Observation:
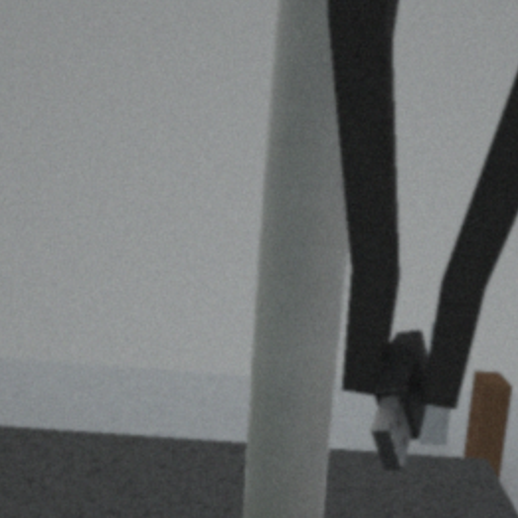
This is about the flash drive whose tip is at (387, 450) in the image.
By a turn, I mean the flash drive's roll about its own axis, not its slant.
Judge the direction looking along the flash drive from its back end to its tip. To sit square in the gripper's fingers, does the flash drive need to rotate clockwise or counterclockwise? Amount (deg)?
counterclockwise, 18°
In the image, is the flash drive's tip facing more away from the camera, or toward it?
toward
